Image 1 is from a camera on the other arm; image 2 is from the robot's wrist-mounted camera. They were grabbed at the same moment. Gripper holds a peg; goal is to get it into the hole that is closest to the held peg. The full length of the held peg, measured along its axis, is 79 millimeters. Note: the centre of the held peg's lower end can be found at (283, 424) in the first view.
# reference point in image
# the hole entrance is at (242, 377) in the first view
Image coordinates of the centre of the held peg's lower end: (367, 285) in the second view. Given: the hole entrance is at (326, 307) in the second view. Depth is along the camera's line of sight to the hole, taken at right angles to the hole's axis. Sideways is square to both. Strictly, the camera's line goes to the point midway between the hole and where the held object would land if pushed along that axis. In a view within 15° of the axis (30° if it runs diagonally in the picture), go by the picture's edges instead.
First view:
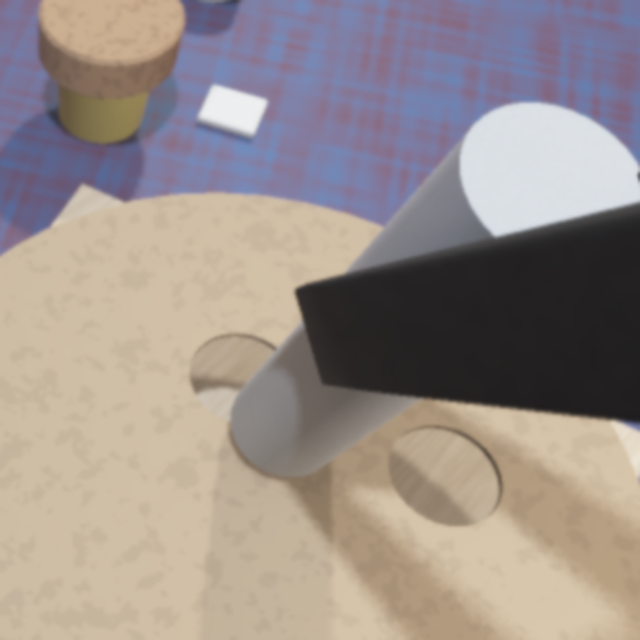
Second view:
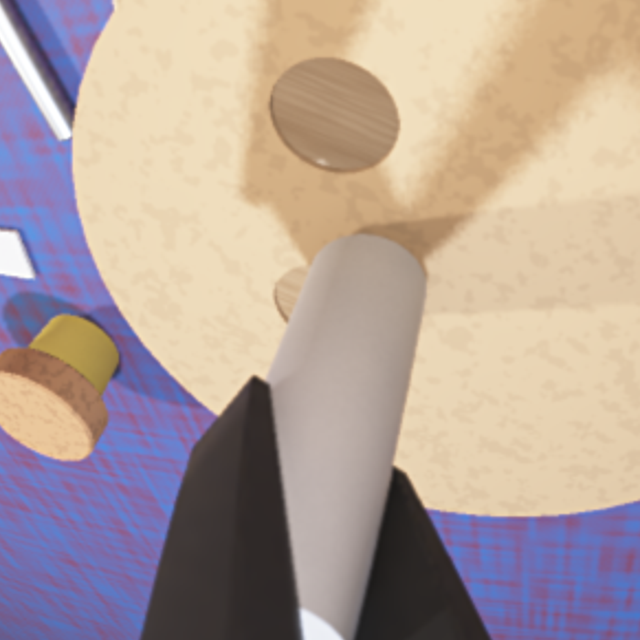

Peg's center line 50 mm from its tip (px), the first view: (417, 307)
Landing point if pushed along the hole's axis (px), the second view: (372, 272)
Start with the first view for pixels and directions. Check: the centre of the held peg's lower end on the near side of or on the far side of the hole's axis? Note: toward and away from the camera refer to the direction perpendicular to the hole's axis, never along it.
Near side
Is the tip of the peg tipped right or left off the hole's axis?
Left
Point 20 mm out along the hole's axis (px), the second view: (298, 377)
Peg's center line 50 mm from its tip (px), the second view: (309, 477)
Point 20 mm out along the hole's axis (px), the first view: (267, 324)
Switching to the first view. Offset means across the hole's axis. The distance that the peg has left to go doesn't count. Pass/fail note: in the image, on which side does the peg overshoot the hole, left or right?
Right
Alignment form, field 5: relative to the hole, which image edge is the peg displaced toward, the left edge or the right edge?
Right edge
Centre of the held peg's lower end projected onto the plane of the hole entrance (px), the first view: (278, 433)
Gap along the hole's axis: 4.0 mm
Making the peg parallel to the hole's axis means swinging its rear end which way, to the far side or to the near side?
Far side
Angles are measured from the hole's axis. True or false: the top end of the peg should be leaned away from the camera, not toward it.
True
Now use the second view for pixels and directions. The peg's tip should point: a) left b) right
b
